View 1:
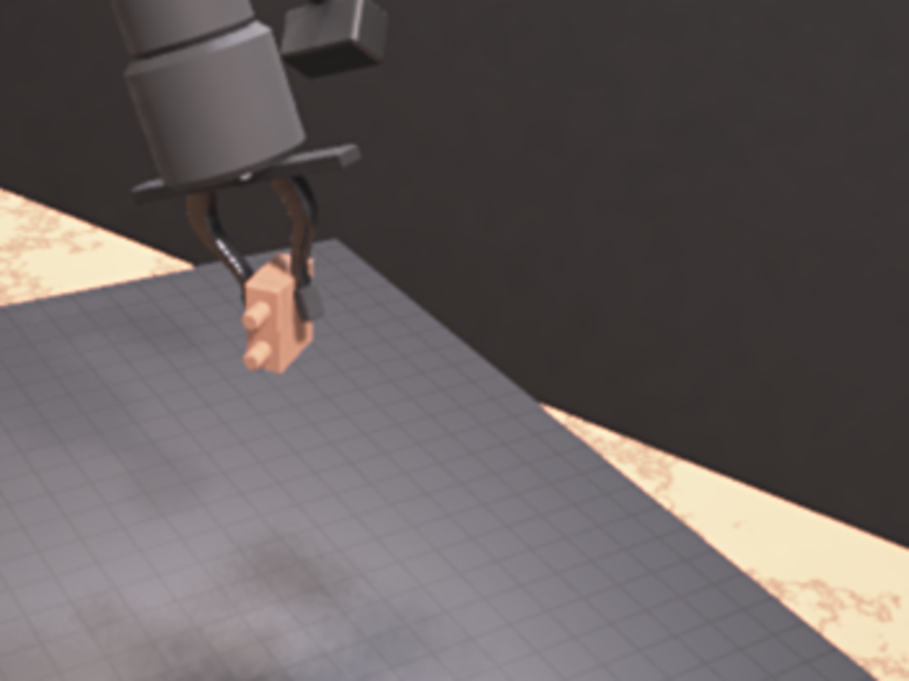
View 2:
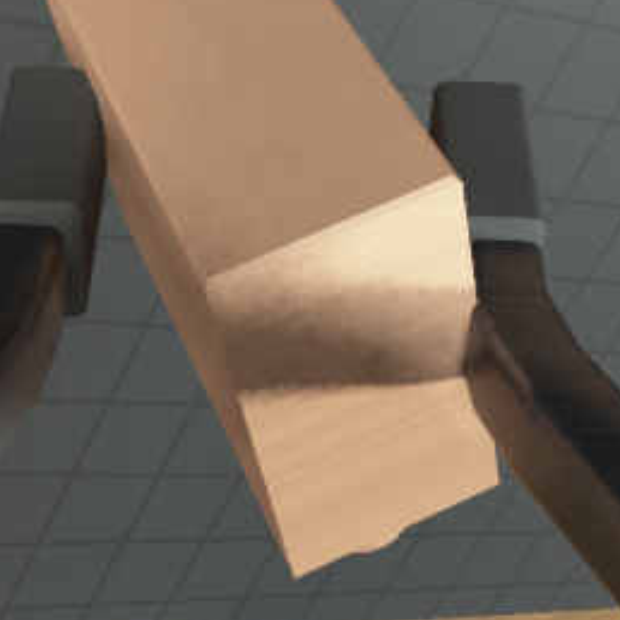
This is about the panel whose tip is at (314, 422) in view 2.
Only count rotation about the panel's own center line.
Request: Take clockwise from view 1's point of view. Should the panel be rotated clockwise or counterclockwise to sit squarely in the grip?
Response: counterclockwise

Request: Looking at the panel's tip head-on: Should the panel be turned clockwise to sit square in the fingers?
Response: no
